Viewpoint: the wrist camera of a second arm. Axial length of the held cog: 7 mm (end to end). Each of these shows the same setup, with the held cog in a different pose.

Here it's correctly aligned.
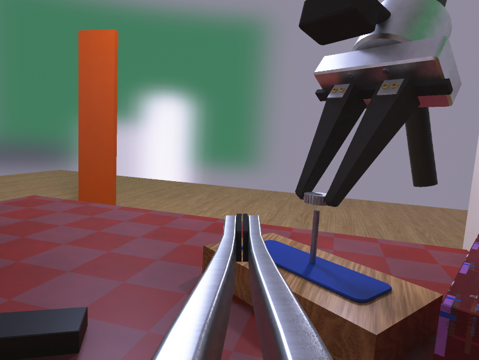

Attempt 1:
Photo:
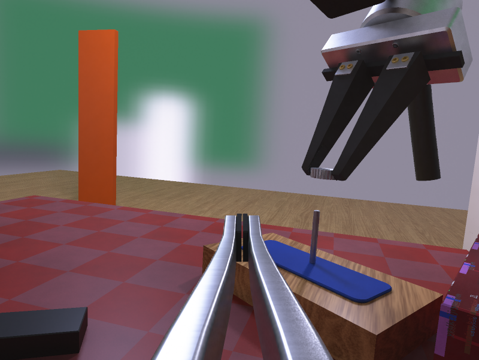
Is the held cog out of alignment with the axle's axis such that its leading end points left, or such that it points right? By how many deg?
Left, 0.7 degrees
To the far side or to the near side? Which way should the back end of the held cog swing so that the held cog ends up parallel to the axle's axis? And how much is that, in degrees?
Near side, 0.5 degrees
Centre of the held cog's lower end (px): (324, 178)
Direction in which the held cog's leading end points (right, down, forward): [-0.07, 0.99, 0.12]

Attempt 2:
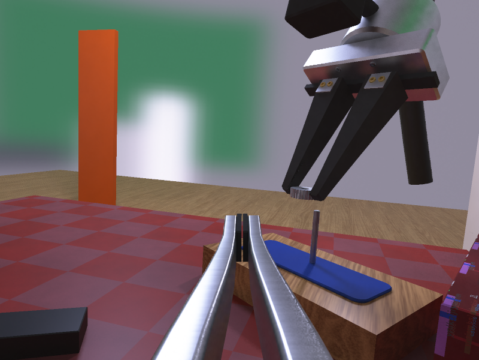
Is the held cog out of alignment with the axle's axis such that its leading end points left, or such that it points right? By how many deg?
0.0 degrees
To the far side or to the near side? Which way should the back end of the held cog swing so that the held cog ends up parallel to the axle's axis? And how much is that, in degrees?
0.0 degrees
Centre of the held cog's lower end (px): (303, 197)
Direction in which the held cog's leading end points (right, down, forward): [-0.06, 0.99, 0.12]

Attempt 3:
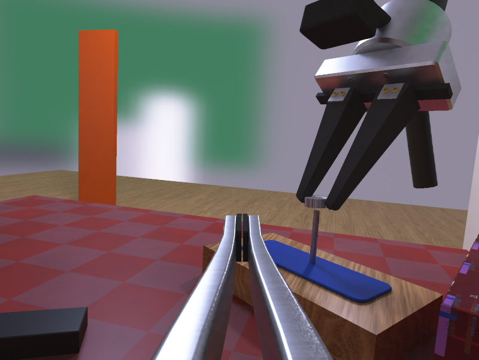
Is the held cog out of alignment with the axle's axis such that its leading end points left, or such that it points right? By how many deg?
Right, 4.3 degrees
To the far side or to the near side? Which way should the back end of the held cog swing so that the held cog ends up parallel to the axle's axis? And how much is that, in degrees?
Near side, 3.5 degrees
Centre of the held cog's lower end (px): (318, 206)
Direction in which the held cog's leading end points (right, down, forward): [0.00, 1.00, 0.05]

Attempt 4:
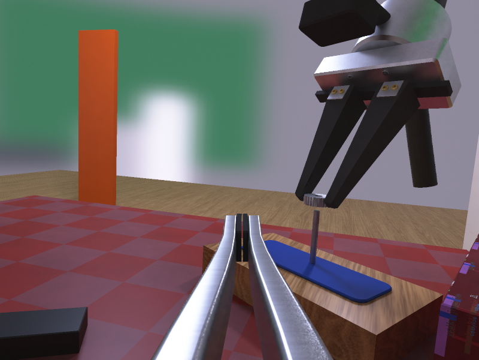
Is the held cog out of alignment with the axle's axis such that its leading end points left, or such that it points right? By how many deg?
0.0 degrees
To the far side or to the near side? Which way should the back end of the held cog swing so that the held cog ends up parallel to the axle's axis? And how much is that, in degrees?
0.0 degrees
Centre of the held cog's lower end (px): (317, 204)
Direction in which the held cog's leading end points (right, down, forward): [-0.06, 0.99, 0.12]

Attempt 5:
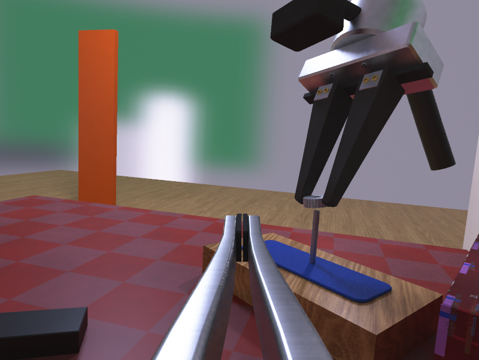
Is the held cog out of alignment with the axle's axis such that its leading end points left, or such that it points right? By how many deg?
Right, 9.6 degrees
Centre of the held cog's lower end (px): (317, 205)
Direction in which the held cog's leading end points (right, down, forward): [0.11, 0.99, 0.09]

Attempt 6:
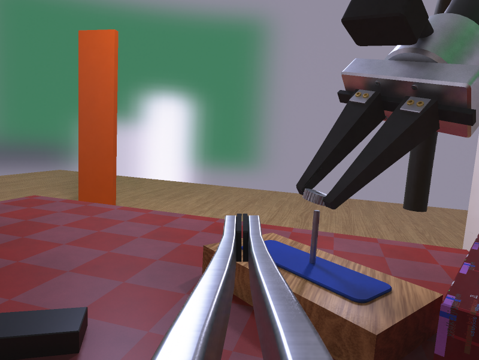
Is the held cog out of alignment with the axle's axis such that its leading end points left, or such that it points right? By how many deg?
Left, 13.7 degrees
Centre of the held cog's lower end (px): (315, 201)
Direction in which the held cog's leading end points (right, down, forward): [-0.29, 0.94, 0.16]

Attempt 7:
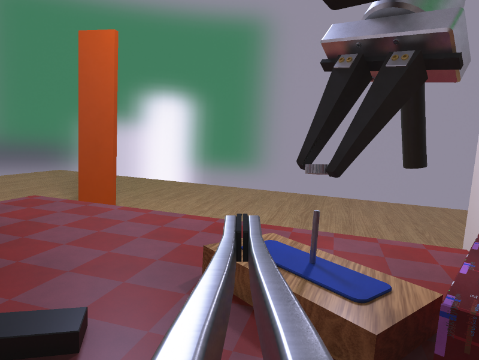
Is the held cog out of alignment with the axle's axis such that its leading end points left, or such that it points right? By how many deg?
Right, 2.2 degrees
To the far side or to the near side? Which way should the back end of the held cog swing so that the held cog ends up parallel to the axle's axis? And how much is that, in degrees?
Near side, 7.8 degrees
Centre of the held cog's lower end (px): (319, 173)
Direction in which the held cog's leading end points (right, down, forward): [-0.05, 1.00, -0.02]
